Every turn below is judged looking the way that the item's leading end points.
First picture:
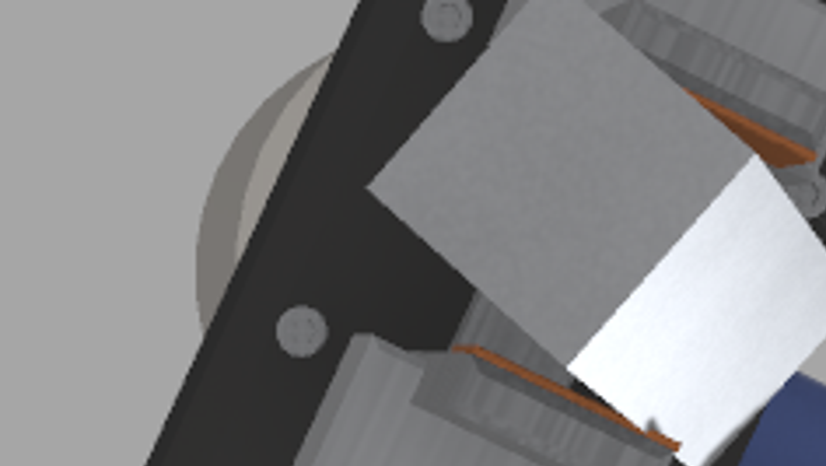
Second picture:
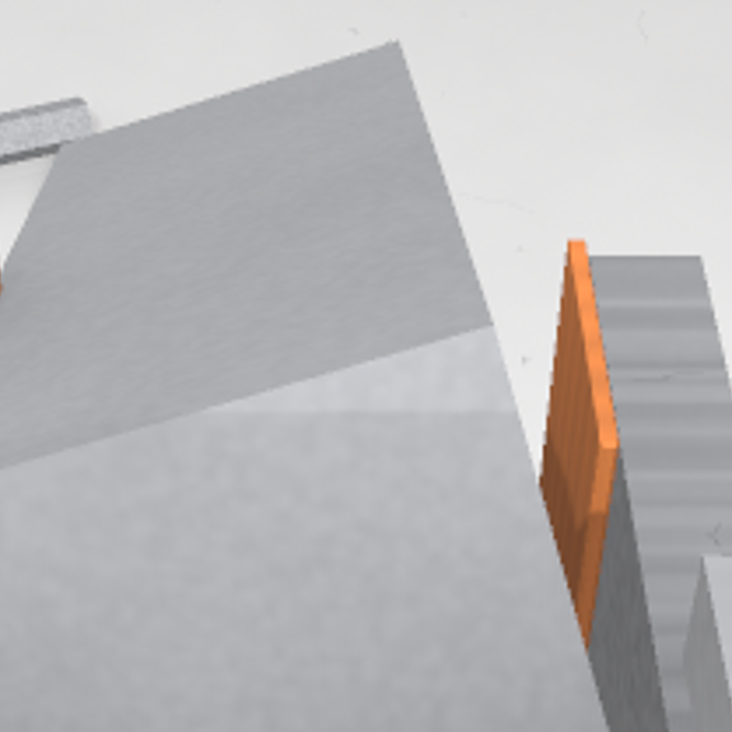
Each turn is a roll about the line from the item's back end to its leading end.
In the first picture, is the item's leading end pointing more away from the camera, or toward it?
toward

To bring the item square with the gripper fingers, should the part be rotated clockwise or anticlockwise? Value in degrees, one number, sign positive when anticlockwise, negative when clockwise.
-17
